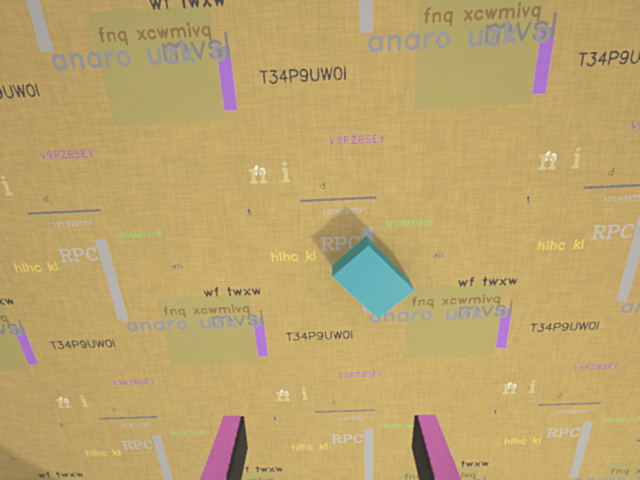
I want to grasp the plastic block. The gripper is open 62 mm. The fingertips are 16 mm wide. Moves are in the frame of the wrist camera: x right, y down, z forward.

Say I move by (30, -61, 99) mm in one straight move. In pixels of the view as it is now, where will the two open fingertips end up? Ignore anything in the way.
(324, 257) and (424, 256)

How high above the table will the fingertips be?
26 mm

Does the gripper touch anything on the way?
No.

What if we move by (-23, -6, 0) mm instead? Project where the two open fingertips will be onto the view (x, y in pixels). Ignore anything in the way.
(186, 415) and (351, 414)

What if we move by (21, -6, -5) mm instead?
(303, 420) and (475, 419)

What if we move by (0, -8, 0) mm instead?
(246, 410) and (412, 409)

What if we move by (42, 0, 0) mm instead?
(358, 431) and (525, 431)

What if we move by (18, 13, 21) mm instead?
(297, 438) and (443, 437)

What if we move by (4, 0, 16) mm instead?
(262, 412) and (412, 412)
